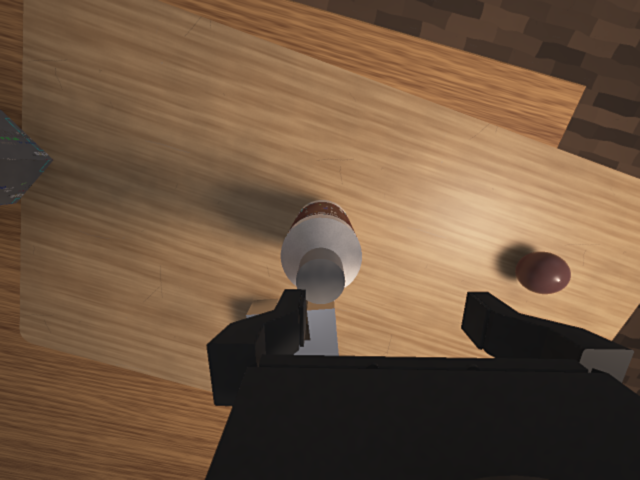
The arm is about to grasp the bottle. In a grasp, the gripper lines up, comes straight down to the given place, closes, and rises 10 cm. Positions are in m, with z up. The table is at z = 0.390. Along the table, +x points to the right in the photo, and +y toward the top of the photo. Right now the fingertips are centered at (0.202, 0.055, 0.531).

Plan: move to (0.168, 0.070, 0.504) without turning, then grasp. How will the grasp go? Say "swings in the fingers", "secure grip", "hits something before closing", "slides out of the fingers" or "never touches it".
secure grip

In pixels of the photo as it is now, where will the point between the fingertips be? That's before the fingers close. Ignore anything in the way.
(323, 265)

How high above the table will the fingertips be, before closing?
0.114 m

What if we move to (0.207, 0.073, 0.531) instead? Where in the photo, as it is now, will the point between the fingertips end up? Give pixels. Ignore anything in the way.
(395, 277)

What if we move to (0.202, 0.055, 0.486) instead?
(370, 276)
